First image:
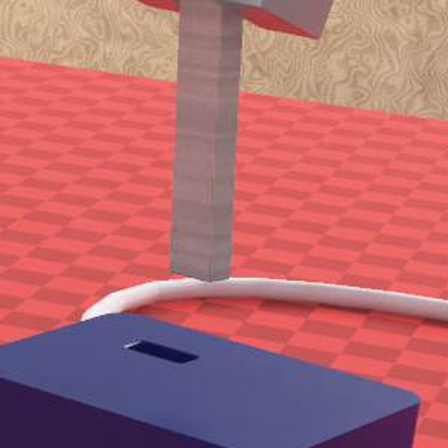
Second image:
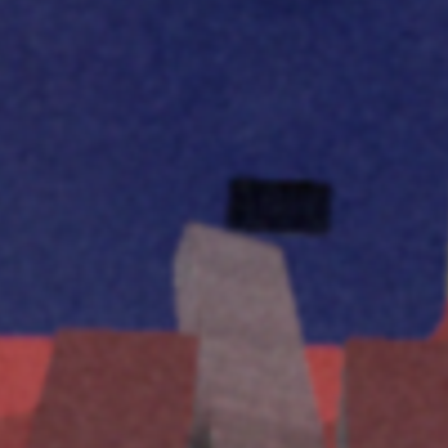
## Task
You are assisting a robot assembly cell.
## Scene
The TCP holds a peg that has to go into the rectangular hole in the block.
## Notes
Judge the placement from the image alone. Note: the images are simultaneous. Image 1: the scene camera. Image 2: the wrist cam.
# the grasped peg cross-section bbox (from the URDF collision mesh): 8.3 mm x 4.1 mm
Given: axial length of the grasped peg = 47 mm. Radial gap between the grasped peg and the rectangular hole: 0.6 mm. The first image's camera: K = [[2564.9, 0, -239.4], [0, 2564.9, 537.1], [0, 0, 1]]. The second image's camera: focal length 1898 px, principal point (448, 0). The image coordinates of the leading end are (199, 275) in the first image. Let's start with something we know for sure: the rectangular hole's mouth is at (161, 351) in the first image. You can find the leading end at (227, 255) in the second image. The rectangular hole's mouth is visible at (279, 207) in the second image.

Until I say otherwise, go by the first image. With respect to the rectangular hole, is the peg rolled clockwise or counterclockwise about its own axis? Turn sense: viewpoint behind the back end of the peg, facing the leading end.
clockwise

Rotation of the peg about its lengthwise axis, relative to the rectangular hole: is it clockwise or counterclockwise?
clockwise

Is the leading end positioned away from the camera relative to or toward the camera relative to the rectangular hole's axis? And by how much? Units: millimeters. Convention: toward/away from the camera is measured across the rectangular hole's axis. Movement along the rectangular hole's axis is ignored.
toward, 2.0 mm

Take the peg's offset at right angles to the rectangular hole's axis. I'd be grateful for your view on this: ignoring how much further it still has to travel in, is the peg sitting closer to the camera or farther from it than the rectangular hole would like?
closer

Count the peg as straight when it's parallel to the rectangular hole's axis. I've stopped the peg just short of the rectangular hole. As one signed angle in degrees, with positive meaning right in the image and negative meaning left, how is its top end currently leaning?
-5°

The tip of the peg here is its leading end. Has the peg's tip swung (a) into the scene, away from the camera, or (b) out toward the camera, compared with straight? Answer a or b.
b

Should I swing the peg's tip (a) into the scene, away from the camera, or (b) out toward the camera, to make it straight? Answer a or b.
a

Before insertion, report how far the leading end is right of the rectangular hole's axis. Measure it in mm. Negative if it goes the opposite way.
3.7

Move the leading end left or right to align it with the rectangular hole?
left
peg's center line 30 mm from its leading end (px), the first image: (209, 56)
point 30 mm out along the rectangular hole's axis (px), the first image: (190, 141)
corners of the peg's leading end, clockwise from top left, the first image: (167, 272), (190, 269), (231, 279), (208, 283)
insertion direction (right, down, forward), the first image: [-0.07, 0.93, 0.36]
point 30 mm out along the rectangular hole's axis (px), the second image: (273, 343)
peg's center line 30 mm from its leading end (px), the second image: (251, 412)
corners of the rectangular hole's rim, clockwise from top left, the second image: (228, 177), (333, 181), (330, 235), (226, 232)
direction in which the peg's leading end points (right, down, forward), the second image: [-0.17, -0.24, 0.96]
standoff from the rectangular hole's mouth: 12.0 mm
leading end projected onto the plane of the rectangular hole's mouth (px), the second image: (233, 206)
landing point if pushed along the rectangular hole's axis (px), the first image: (187, 359)
